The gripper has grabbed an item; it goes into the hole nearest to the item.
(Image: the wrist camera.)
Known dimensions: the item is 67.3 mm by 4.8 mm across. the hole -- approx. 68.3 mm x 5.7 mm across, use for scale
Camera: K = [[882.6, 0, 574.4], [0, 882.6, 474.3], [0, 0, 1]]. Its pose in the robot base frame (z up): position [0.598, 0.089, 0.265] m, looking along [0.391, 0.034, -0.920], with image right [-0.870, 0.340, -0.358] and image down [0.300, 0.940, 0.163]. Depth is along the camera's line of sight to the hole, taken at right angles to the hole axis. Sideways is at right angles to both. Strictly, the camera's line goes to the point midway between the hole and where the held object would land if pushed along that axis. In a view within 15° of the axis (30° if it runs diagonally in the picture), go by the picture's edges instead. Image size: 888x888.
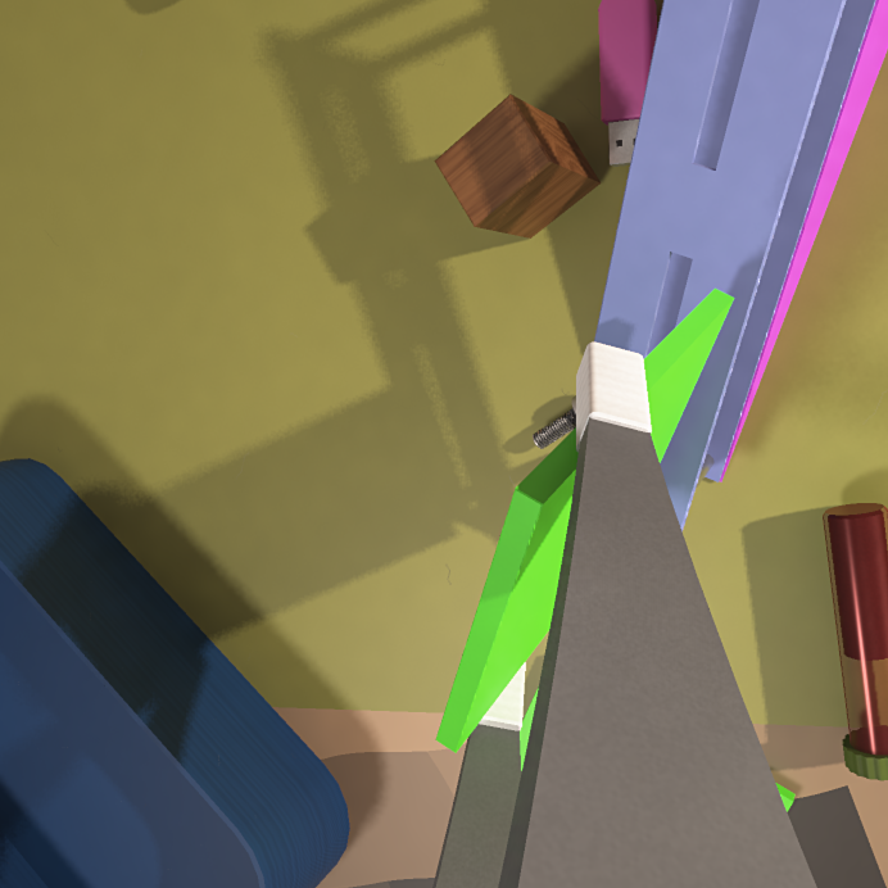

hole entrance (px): (649, 383)
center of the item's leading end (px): (672, 411)
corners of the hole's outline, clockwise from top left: (670, 251), (692, 259), (631, 495), (613, 487)
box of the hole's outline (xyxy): [613, 251, 692, 495]
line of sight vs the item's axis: 34°
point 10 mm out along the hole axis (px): (634, 398)
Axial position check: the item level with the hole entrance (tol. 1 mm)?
no
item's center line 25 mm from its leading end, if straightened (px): (633, 456)
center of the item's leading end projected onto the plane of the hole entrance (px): (683, 399)
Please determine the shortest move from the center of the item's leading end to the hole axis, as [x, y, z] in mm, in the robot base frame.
[7.0, -6.7, 0.2]
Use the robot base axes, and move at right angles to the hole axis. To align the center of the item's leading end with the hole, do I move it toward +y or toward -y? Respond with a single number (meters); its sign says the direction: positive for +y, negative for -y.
-0.007
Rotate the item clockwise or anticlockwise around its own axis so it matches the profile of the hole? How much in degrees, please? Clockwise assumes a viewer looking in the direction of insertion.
8° anticlockwise
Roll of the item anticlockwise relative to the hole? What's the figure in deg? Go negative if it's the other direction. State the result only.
-8
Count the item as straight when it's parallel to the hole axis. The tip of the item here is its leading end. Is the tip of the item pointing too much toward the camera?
Yes
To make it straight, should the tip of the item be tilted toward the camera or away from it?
The tip should be tilted 2° away from the camera.
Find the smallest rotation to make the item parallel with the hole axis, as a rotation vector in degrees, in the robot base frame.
[2, -2, 0]
